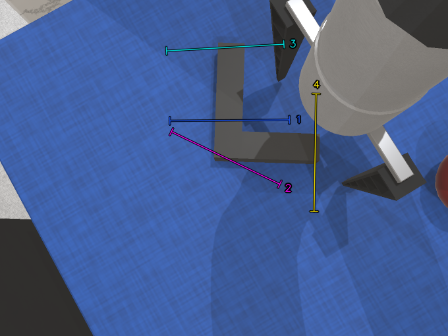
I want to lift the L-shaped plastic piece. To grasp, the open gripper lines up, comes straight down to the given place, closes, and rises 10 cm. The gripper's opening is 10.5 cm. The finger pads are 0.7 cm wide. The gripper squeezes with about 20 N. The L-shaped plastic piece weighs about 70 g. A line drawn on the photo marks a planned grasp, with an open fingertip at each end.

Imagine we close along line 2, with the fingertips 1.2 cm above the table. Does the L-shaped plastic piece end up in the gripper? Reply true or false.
false
